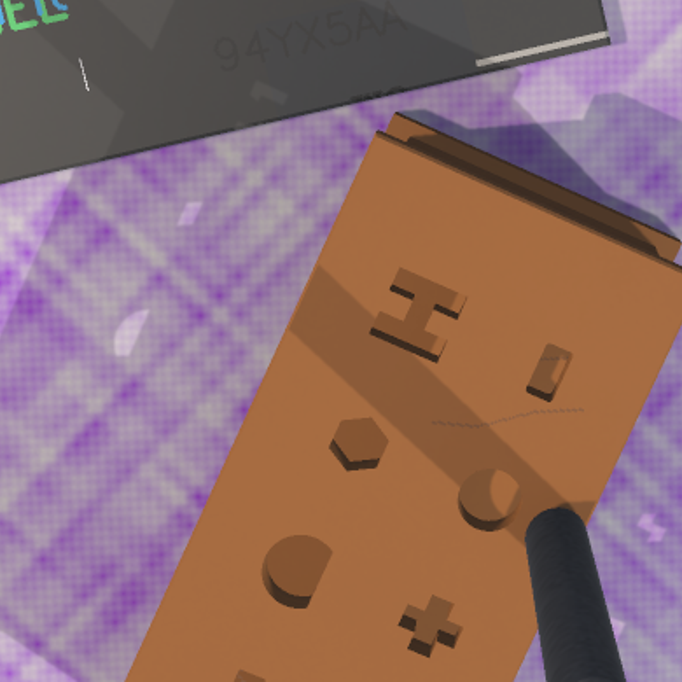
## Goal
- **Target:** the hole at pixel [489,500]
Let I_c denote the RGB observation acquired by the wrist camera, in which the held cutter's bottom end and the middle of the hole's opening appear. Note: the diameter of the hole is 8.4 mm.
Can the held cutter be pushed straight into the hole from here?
Not yet. Swing the held cutter's rear end 4° to the left, pivoting on its leading end. Shift the held cutter 8.5 mm to the left and 4.5 mm toward the viewer. Then push it straight in.
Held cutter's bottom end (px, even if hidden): [555, 534]
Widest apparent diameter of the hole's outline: 65 px
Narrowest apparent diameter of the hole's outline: 62 px
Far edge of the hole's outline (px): [489, 531]
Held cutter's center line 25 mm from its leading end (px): [579, 650]
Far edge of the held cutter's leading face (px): [555, 558]
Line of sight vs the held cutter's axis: 28°

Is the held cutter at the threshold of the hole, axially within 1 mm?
Yes
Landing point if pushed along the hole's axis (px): [555, 533]
